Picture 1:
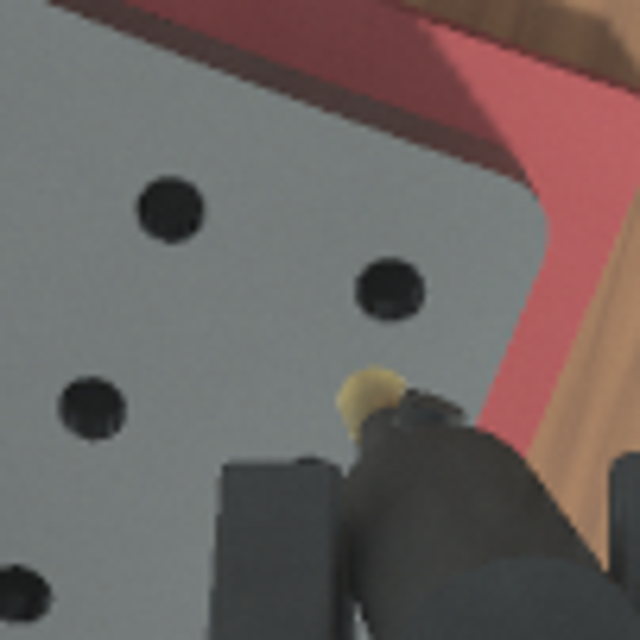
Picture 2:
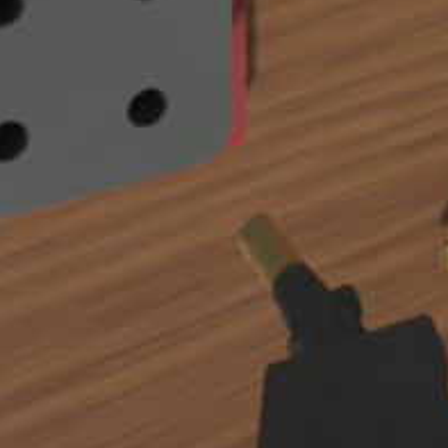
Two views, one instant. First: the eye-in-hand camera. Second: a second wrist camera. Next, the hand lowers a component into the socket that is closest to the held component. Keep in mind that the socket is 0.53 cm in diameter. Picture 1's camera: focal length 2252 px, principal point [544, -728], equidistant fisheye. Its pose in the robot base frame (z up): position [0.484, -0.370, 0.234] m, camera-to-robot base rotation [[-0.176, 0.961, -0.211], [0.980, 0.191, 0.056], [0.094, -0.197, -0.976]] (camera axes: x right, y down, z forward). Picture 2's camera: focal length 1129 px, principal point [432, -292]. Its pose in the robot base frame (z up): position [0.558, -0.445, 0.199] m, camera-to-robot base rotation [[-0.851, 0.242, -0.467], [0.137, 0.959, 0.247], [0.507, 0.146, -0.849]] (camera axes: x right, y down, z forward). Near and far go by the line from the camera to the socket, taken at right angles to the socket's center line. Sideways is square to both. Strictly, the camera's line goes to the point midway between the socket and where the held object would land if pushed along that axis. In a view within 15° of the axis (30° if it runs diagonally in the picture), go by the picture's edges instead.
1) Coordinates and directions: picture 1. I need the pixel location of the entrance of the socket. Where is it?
[389, 290]
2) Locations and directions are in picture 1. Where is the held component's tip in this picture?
[374, 399]
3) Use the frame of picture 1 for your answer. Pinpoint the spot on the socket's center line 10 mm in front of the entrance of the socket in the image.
[393, 322]
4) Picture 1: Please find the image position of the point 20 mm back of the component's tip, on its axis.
[425, 496]
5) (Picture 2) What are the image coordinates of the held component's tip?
[256, 230]
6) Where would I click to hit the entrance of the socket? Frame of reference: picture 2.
[147, 107]
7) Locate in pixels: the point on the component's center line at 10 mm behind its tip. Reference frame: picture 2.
[296, 289]
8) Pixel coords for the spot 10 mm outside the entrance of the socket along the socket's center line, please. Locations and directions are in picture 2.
[169, 141]
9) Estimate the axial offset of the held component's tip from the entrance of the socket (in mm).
37.6
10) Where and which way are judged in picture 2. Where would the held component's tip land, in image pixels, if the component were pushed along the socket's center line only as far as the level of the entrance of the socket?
[157, 87]
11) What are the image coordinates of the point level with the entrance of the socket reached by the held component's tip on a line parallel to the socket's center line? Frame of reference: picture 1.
[364, 265]
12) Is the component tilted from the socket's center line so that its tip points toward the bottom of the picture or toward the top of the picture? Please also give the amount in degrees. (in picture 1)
0°
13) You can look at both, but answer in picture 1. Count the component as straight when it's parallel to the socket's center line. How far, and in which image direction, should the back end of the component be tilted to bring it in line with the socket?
7° to the left
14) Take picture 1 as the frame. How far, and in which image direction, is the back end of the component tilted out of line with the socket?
7° to the right
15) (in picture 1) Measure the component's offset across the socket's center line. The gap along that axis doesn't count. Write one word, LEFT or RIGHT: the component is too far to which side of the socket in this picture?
LEFT
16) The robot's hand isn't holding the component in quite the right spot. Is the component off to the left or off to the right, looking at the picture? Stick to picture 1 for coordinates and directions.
It's off to the left.
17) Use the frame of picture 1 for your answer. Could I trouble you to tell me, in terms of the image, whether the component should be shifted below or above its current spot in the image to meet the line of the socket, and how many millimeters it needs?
Below, 2.2 mm
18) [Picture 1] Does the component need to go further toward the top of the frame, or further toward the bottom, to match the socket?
Further toward the bottom
